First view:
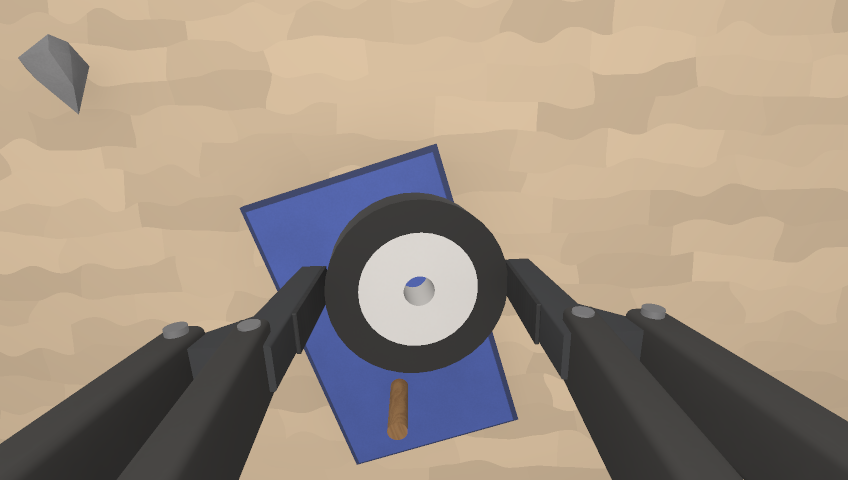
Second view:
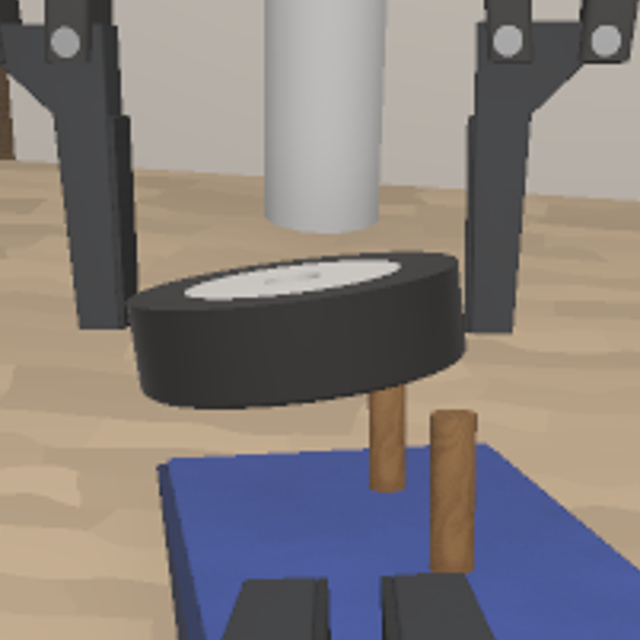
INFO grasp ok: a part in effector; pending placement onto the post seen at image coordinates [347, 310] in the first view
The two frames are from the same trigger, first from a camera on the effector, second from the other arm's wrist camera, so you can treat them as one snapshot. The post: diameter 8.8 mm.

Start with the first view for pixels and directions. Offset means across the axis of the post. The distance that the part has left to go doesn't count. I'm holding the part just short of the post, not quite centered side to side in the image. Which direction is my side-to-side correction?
Leftward.

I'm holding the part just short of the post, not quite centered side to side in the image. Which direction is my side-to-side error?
Rightward.

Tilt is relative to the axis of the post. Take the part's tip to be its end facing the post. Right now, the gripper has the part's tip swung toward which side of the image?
Left

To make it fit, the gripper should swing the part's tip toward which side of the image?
Right

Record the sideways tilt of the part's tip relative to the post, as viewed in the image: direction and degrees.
Left, 6°

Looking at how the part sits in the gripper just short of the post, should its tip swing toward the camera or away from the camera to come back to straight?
Its tip should swing 3° toward the camera.

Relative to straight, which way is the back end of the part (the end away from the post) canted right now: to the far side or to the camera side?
Camera side

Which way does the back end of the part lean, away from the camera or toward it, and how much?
Toward the camera, 3 degrees.

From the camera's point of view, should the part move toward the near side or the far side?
Toward the far side.

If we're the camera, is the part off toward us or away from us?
toward us

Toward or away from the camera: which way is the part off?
Toward the camera
